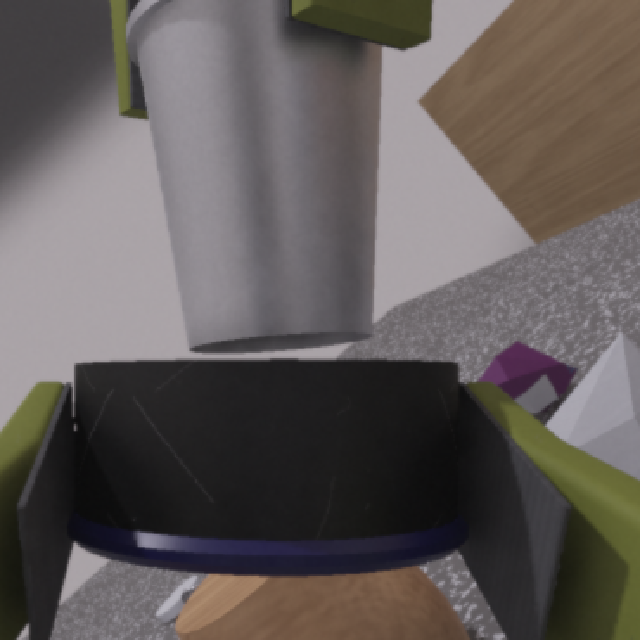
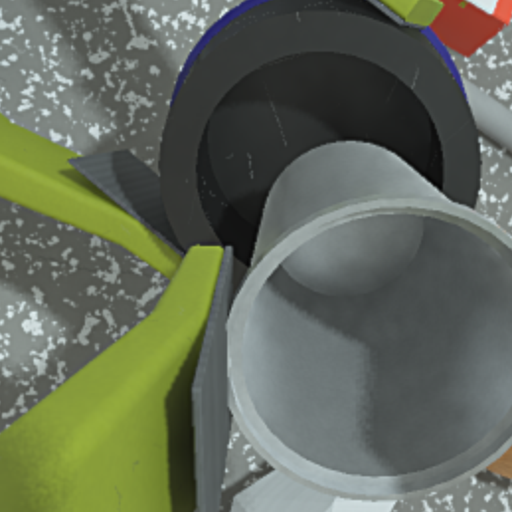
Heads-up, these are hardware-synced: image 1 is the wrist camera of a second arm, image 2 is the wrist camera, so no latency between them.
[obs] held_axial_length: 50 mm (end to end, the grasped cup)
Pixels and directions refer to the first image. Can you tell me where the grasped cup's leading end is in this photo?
(279,343)

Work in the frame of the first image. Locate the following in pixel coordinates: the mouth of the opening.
(263,364)

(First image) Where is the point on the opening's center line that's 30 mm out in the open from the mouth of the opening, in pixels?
(263,161)

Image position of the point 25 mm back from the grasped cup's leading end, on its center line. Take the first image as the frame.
(268,186)

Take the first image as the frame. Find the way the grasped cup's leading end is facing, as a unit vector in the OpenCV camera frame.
[0.07, 1.00, -0.01]

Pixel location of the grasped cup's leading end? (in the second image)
(346,223)

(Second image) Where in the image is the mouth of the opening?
(320,177)

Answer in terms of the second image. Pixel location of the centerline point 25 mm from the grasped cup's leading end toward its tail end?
(364,279)

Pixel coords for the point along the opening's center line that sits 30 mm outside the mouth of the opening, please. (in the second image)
(321,244)

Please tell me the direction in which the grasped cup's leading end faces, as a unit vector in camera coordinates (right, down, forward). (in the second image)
[-0.07, -0.40, 0.91]

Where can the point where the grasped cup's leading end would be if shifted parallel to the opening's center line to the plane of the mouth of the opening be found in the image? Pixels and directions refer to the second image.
(345,215)

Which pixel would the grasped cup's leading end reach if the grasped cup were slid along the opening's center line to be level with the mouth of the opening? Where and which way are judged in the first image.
(279,366)

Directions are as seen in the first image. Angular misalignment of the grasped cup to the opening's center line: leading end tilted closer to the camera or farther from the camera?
closer

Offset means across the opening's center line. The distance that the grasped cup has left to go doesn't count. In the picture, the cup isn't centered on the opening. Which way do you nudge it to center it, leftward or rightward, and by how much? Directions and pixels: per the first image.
Leftward, 2 mm

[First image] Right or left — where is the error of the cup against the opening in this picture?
Right

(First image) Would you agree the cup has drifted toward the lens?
No

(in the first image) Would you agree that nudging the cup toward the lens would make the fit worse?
No

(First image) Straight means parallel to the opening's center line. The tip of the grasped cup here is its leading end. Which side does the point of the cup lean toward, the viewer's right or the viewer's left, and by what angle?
The viewer's right, 4°

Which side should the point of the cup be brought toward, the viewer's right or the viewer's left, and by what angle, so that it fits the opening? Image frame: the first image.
The viewer's left, 4°
